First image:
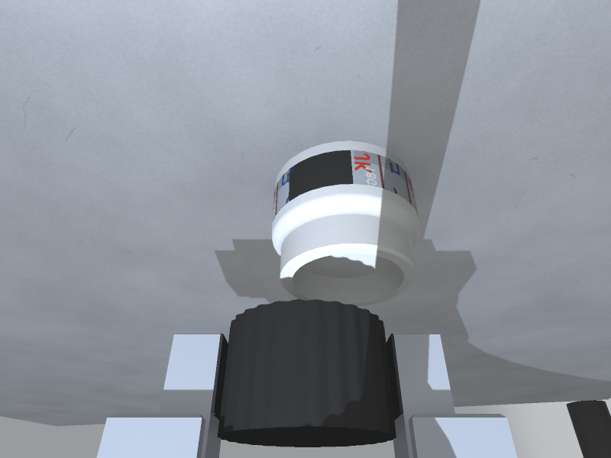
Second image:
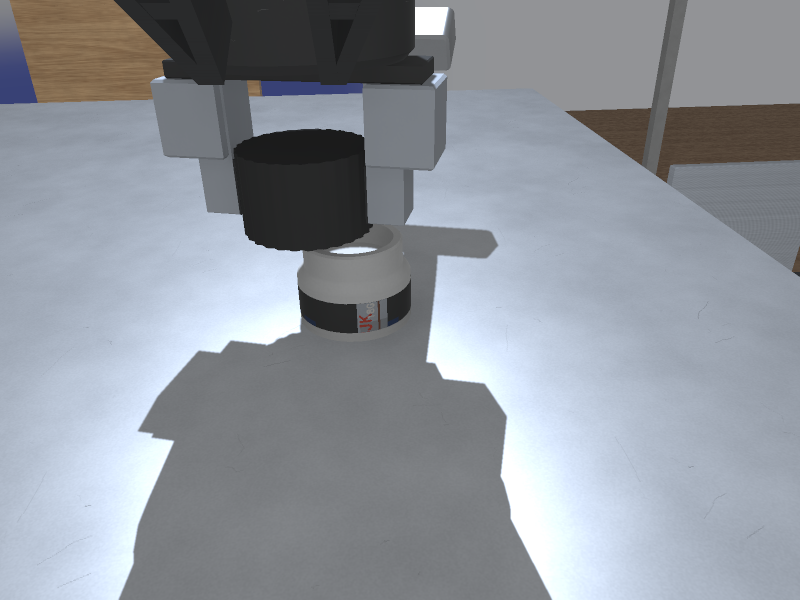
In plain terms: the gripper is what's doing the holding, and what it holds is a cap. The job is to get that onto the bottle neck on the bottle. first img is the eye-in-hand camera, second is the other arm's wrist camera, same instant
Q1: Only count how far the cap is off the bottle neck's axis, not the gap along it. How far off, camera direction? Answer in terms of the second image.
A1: 9.8 mm too close to the camera.

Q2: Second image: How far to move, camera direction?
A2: 9.8 mm away from the camera.

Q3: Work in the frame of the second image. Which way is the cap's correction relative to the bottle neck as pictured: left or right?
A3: Right
